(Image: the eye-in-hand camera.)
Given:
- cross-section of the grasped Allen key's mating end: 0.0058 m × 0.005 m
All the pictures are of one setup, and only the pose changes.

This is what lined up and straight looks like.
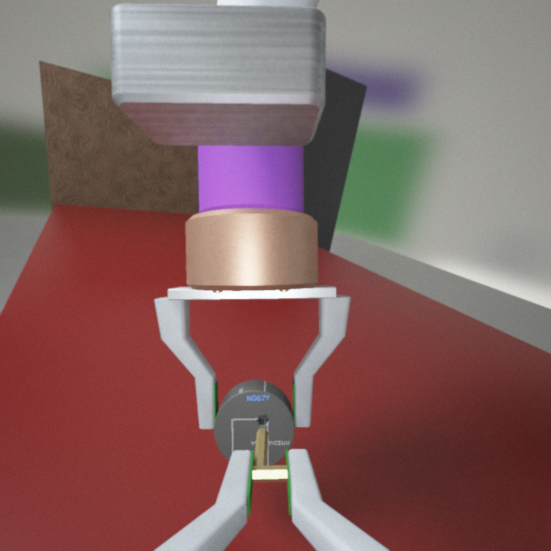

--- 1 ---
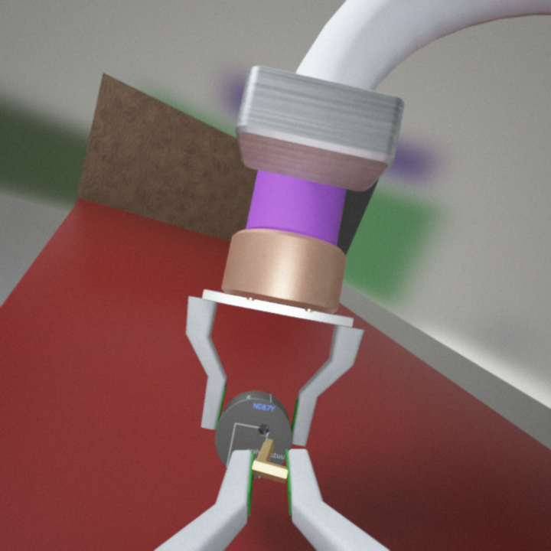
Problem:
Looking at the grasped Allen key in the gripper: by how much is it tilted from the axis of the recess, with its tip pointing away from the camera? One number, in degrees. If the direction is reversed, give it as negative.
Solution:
8
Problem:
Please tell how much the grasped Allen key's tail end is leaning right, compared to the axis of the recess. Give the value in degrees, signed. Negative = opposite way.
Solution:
-7
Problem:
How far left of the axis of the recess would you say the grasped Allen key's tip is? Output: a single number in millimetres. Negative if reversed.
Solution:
-2.9
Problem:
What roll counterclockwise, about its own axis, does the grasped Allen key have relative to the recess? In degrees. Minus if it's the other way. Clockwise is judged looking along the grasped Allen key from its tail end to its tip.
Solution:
-1
